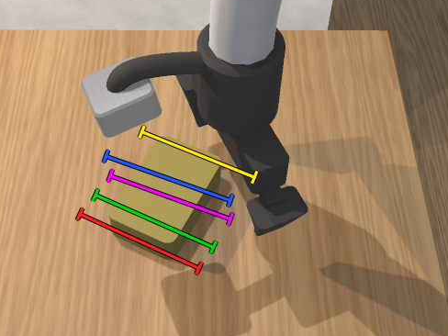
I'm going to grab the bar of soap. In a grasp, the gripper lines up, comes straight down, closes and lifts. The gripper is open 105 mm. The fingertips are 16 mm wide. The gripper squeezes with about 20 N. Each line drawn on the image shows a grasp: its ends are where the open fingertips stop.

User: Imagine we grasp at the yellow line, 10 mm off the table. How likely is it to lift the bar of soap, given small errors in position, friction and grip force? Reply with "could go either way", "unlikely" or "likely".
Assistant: unlikely
